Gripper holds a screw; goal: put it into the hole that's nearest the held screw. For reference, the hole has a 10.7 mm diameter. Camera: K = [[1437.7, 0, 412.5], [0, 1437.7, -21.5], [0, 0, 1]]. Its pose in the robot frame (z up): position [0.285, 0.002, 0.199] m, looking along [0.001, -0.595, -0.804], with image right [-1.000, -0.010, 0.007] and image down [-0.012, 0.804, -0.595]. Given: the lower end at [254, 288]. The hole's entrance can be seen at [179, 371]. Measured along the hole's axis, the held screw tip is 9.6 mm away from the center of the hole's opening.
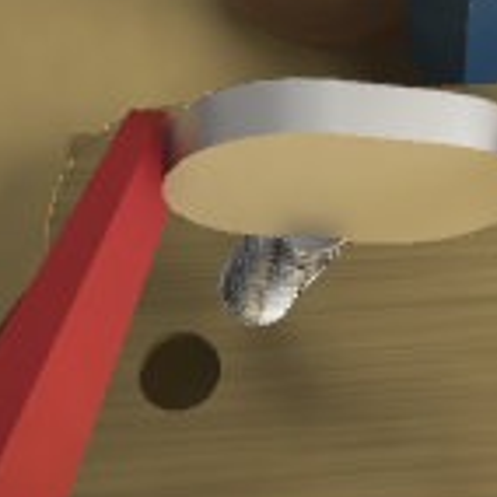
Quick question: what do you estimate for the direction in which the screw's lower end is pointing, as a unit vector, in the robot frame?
[0.34, -0.07, -0.94]
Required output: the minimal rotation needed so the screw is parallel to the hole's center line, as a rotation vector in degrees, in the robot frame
[4, 20, 0]
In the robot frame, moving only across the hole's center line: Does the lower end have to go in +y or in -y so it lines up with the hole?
+y
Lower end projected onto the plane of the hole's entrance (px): [260, 318]
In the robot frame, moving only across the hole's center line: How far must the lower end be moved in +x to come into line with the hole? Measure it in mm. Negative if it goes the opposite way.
10.0
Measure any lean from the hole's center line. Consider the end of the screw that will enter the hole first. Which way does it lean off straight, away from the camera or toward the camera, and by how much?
Away from the camera, 10.5°
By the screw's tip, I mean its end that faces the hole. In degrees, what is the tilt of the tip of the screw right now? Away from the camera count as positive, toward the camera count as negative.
+10.5°
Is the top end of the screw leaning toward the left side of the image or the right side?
Right side
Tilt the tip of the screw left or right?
Right
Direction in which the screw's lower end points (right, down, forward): [-0.35, 0.50, 0.80]
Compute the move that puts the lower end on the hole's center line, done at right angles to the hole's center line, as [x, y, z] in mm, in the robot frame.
[10.0, 7.4, 0.0]
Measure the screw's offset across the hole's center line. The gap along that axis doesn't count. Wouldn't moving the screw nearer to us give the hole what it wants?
Yes
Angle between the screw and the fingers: 51.9°
